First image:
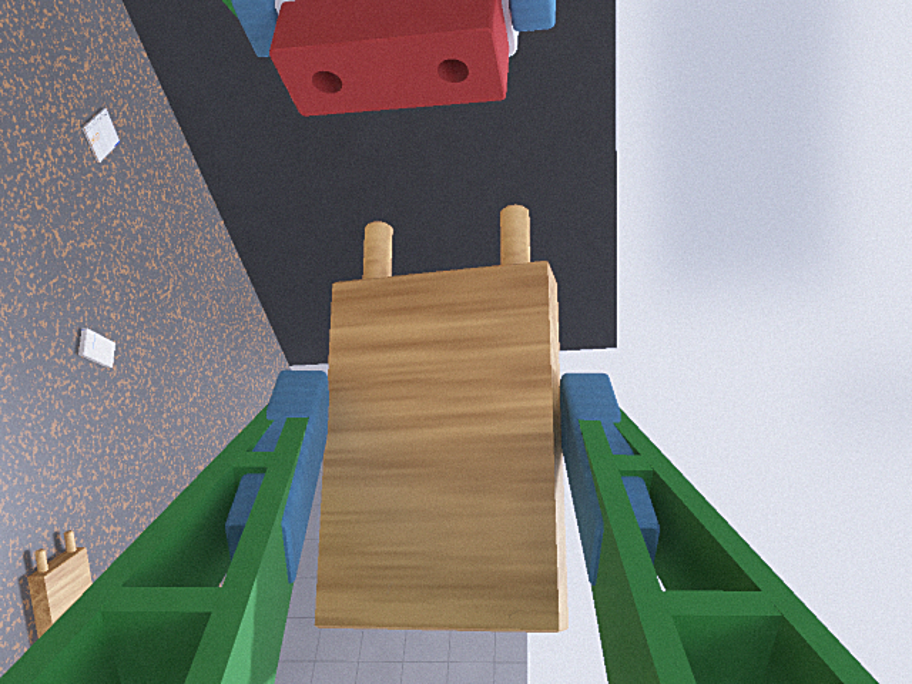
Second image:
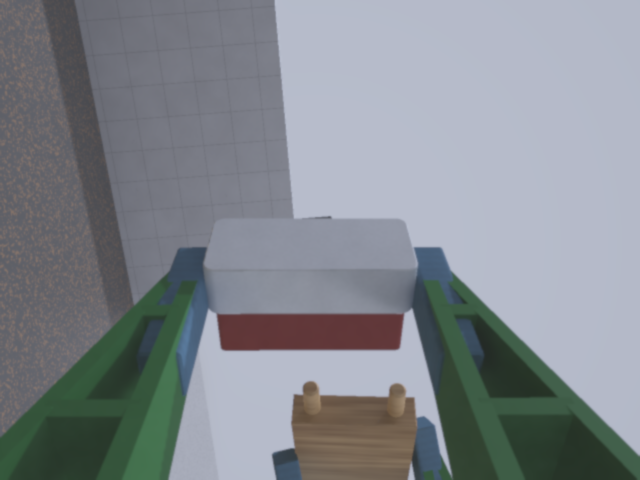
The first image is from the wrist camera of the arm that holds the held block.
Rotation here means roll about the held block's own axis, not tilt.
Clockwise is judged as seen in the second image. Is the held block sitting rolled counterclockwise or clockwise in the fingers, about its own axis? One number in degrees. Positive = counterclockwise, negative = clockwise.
-16
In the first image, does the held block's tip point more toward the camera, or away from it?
Away
